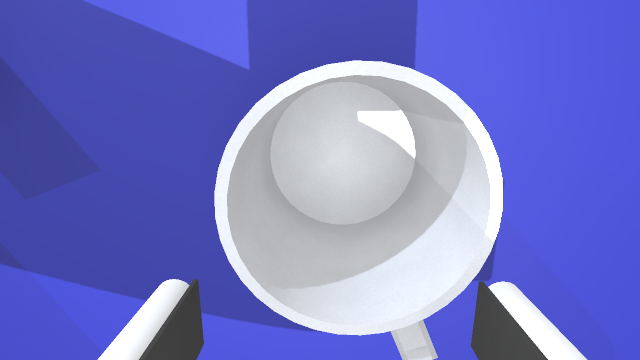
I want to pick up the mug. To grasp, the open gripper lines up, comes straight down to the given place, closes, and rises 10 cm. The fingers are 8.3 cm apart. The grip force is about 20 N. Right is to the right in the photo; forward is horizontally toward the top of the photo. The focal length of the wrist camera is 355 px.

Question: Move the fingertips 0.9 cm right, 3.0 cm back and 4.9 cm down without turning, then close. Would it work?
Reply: Yes

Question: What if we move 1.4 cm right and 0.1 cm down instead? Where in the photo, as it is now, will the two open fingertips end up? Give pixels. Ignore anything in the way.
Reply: (248, 309) and (518, 311)

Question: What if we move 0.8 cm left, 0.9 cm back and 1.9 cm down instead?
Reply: (200, 301) and (428, 303)

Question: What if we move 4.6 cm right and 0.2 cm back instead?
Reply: (352, 318) and (626, 320)
